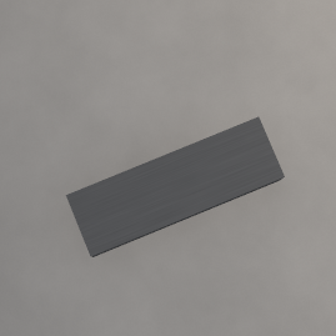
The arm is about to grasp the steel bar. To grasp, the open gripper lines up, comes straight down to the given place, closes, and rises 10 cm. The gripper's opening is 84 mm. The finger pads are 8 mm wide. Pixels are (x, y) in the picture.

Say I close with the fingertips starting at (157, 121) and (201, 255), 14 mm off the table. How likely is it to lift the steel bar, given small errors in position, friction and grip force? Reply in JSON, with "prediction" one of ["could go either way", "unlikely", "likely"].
{"prediction": "could go either way"}
